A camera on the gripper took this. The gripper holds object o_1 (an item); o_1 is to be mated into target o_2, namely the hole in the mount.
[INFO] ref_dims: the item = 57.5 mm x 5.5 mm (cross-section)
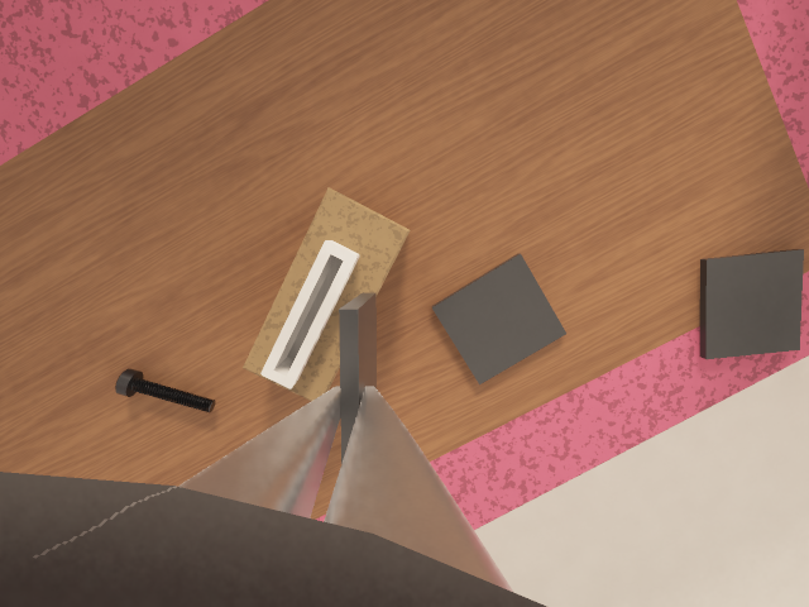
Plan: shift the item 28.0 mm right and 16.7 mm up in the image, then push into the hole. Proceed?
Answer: No. That move goes the wrong way. Swing the item's back end 3° down in the image, pivoting on its leading end. Twist it 27° clockwise, as seen from its back end. Move the item 28.0 mm left and 16.7 mm up in the image. Then push it straight in.
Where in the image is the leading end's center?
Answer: [370, 360]
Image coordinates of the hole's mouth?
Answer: [307, 316]
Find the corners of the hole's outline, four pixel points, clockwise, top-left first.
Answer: [330, 254], [343, 260], [286, 376], [273, 370]
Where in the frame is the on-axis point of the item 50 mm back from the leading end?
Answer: [351, 402]
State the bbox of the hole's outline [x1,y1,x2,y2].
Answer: [273, 254, 343, 376]
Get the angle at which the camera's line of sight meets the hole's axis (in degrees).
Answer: 17°
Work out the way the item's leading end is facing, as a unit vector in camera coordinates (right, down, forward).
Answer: [0.03, -0.11, 0.99]
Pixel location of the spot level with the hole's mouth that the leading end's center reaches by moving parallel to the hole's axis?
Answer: [372, 353]
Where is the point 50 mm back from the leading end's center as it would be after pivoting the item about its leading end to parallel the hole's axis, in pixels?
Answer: [357, 409]
